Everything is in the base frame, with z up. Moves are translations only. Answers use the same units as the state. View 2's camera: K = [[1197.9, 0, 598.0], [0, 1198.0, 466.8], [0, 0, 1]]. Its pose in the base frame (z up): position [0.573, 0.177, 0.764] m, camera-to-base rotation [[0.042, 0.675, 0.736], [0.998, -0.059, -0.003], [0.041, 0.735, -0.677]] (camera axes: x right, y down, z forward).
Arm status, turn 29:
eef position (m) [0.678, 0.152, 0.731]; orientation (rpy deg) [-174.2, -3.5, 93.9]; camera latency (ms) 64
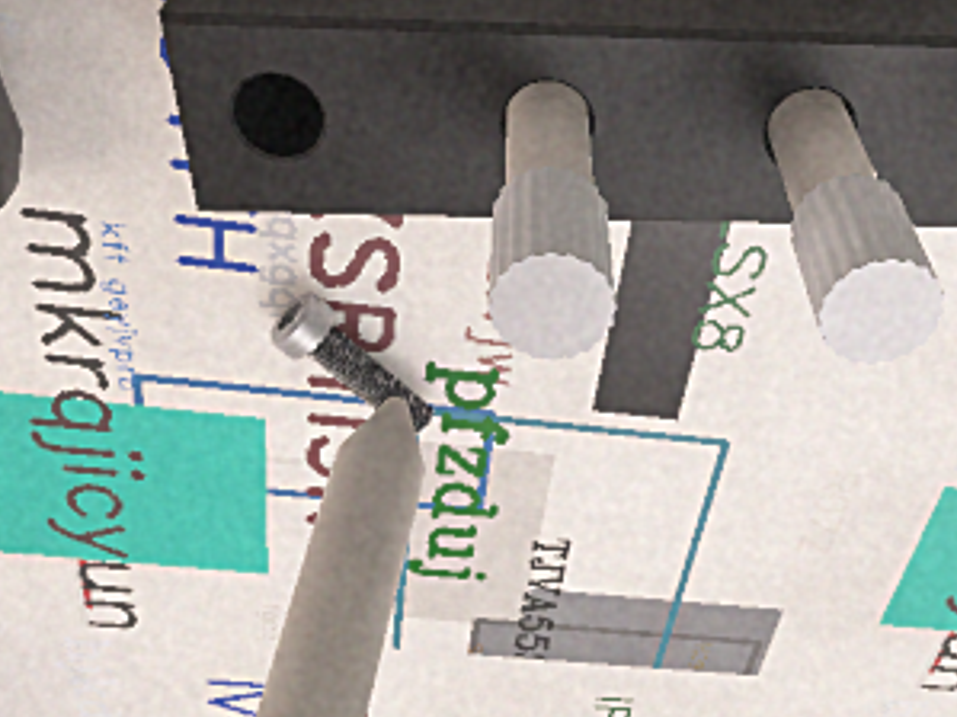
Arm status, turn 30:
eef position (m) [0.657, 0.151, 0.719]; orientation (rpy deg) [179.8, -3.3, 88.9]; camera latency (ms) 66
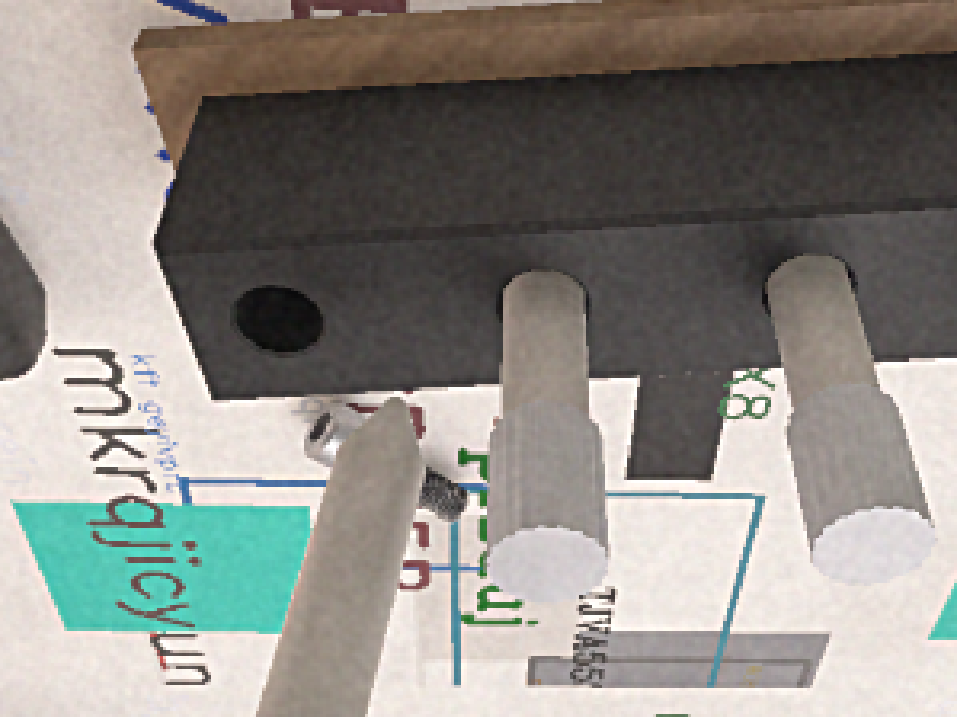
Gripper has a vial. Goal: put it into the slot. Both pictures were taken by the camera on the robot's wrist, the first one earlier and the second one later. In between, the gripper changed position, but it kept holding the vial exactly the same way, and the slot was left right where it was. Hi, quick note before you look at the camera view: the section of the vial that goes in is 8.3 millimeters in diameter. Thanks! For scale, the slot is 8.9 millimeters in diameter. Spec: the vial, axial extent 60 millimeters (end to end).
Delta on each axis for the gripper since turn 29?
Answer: [-0.021, -0.001, -0.012]

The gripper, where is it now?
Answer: [0.657, 0.151, 0.719]

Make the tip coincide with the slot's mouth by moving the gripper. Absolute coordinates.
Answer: [0.656, 0.138, 0.707]
